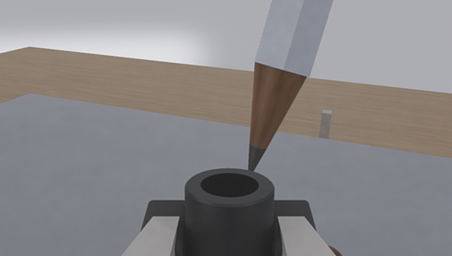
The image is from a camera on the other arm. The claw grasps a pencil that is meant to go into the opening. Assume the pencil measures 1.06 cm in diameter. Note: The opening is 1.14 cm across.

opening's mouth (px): (229, 184)
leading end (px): (250, 170)
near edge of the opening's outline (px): (228, 197)
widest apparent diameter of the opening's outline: 58 px
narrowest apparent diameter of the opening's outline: 24 px
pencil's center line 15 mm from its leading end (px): (275, 86)
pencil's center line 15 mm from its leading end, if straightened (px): (253, 84)
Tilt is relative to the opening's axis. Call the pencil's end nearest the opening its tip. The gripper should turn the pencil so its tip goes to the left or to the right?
So the tip goes to the right.
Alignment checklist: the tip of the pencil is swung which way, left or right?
left
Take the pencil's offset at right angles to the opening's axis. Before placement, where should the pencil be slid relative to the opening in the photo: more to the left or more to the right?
It should be slid more to the left.
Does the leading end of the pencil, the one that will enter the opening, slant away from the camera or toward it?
toward
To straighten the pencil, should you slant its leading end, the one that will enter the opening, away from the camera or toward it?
away
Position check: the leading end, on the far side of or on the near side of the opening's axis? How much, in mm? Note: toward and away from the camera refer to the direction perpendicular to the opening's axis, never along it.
7.7 mm to the near side
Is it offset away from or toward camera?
Toward
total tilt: 16°
